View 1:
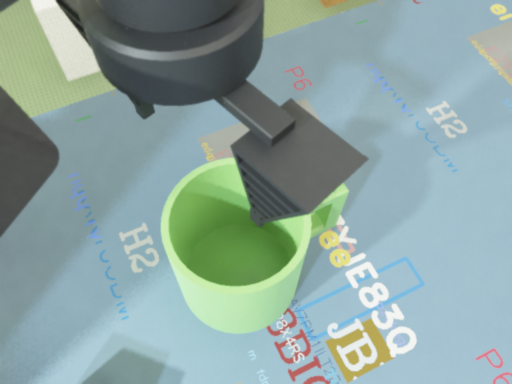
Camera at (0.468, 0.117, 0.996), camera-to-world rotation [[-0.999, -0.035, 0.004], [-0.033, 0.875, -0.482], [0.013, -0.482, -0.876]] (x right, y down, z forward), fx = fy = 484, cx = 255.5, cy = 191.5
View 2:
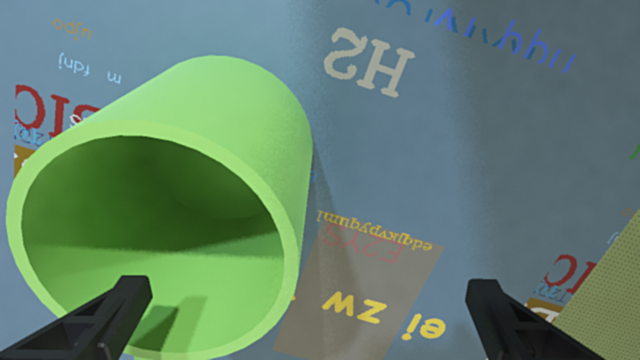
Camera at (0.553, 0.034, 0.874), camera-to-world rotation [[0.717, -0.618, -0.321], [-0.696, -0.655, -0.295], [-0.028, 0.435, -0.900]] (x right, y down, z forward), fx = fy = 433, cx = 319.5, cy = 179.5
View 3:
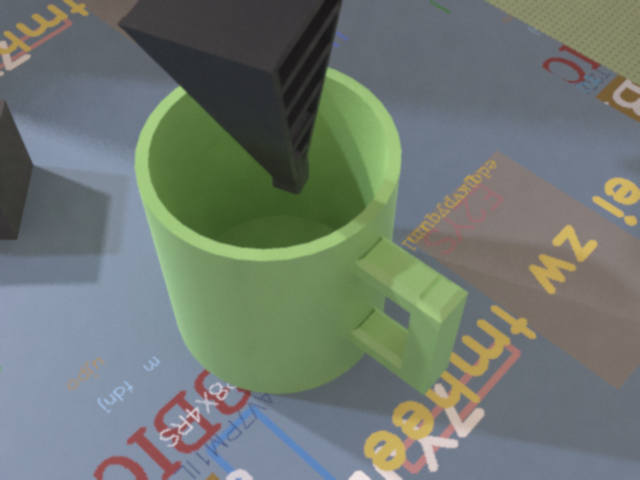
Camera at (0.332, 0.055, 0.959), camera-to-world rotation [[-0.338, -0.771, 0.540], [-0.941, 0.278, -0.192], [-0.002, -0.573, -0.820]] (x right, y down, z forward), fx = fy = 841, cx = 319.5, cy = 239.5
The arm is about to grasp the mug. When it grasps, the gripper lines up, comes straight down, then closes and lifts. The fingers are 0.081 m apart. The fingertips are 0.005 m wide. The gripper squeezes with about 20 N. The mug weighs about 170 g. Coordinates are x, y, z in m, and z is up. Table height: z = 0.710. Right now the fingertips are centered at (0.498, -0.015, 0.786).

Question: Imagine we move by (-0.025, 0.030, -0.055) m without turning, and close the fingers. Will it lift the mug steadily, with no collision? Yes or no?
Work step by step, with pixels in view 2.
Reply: Open fingertips: (101, 179) and (318, 180)
Their height above the table: 0.021 m
Way in: clear.
The fingers overlap it by 0.056 m from their tips.
Width at the pads: 0.070 m
Once gripped, the pads press on it head-on.
Weight: about 170 g
Center of mass: (200, 195), 0.001 m horizontally from the middle of where it's gripped
The pads can hold that.
Answer: Yes

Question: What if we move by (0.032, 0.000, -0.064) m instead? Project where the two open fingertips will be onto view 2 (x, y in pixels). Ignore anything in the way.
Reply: (269, 125) and (490, 125)

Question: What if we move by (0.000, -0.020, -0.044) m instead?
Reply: (240, 239) and (465, 241)
